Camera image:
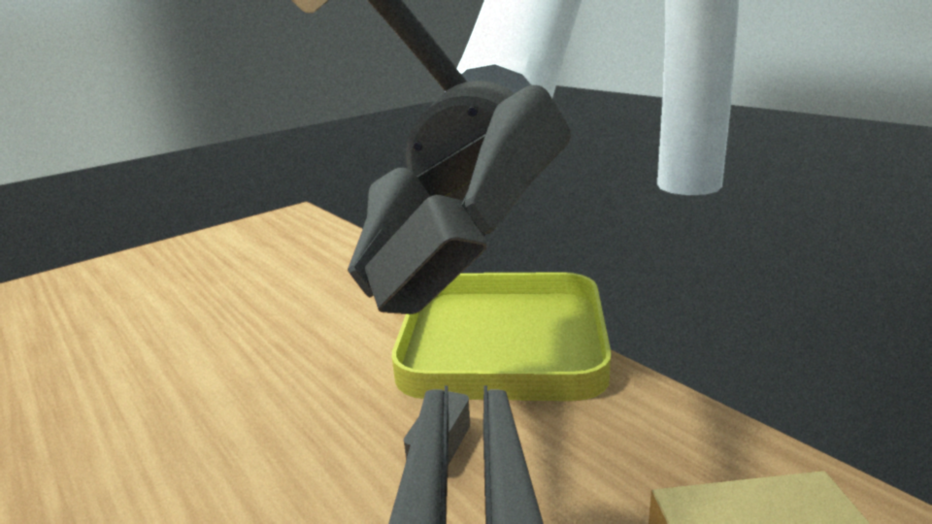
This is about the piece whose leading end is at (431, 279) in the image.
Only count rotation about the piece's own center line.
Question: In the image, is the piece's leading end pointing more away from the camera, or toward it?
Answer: Toward
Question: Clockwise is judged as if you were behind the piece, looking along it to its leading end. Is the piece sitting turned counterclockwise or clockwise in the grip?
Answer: Clockwise
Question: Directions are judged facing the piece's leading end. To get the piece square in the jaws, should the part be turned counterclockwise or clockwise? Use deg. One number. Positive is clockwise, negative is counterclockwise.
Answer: +17
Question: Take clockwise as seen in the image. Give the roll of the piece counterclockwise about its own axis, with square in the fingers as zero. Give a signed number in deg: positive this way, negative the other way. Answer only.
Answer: +17
